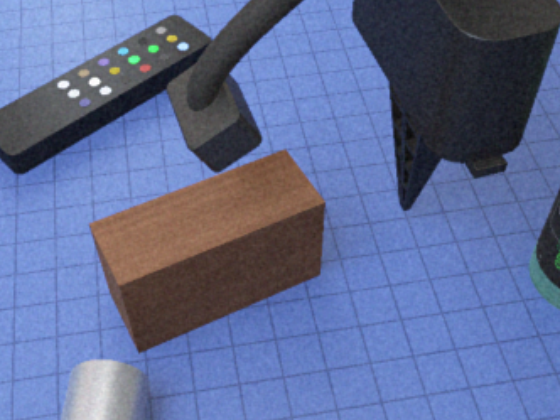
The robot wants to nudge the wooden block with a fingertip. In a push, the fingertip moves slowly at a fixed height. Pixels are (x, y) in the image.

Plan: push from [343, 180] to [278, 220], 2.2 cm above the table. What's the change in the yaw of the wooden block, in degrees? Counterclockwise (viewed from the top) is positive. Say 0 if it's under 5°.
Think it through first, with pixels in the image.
In the image, it goes mostly left.
The center of mass is at [212, 251]. Projected to the push's height, it's at [213, 261].
The push's line passes through the center of mass.
Pushing left, through the center of mass, slides it with almost no turn.
Answer: 0
